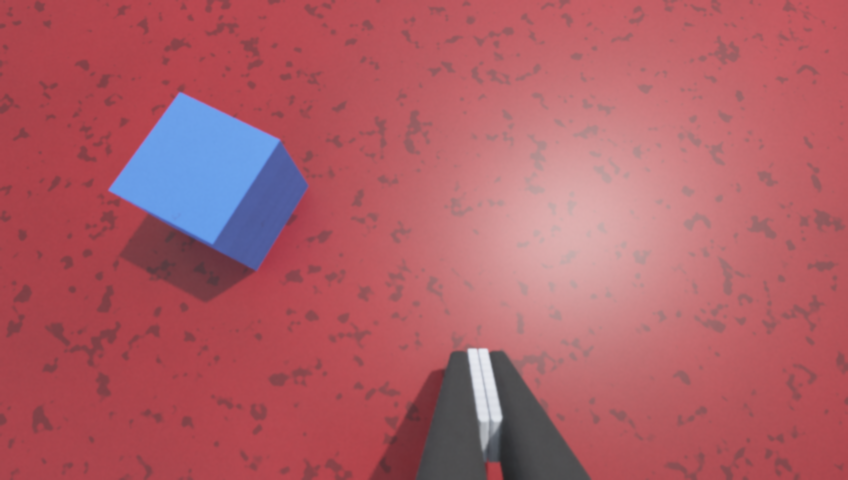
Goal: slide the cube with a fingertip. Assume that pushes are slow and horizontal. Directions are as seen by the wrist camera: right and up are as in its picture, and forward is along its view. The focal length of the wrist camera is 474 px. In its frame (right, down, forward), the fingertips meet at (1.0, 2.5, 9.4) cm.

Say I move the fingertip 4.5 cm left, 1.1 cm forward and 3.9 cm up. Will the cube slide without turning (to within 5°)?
No

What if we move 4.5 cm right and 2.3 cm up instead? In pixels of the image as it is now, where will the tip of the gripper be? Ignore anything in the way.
(703, 254)
